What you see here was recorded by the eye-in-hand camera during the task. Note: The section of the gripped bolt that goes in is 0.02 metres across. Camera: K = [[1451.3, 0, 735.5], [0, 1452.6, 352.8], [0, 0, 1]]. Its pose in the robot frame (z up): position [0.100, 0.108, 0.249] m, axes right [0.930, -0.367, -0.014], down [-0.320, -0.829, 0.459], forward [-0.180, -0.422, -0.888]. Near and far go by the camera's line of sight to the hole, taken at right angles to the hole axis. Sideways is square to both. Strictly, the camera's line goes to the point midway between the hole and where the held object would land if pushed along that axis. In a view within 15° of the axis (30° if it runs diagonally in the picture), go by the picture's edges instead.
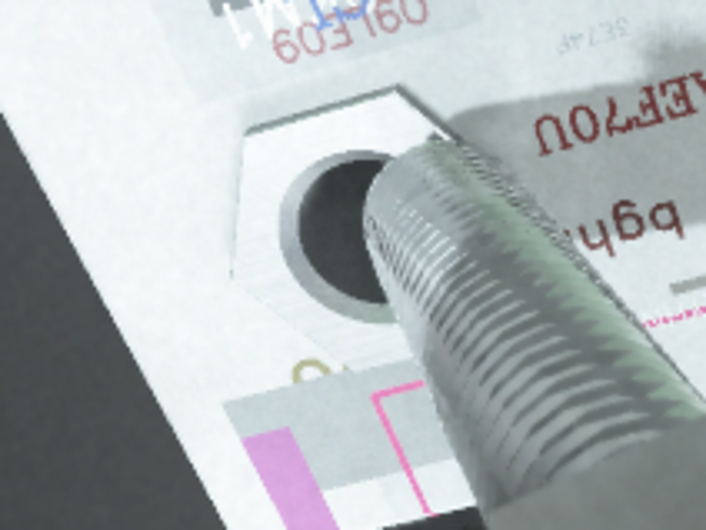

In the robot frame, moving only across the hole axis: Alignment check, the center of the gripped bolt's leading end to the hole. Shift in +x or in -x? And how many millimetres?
13.3 mm -x

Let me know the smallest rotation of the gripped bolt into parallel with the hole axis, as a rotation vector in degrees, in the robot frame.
[-4, -21, 0]

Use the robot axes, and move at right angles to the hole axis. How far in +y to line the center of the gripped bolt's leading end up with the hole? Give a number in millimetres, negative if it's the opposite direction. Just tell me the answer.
-2.0

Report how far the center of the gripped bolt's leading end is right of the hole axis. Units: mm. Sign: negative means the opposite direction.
6.2

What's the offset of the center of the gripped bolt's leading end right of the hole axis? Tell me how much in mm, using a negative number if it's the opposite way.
6.2

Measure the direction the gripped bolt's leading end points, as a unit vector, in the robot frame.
[-0.36, 0.06, -0.93]

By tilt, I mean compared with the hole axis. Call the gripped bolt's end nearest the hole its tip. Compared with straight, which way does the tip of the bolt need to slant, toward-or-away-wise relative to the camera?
Toward the camera

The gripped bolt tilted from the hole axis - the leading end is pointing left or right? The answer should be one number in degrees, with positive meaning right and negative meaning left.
-15.4

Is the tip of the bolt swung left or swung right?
It's swung left.

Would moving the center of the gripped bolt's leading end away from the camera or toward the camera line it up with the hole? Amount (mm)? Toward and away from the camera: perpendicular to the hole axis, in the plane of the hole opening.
11.9 mm away
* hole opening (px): [372, 239]
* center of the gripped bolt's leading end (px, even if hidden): [443, 217]
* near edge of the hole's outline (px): [406, 176]
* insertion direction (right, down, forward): [0.01, -0.46, 0.89]
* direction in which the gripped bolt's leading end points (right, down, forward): [-0.35, -0.36, 0.87]
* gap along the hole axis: 9.0 mm
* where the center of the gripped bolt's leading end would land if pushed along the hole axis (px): [457, 190]
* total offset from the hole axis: 13.4 mm
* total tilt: 21.7°
